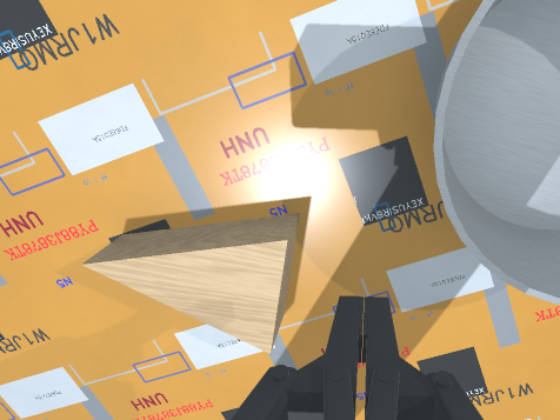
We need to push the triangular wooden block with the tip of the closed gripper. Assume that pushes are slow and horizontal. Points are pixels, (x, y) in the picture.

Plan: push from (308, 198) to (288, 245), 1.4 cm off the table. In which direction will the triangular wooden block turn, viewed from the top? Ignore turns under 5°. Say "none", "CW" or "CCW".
CW

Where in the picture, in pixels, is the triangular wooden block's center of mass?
(225, 271)

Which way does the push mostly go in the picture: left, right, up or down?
down
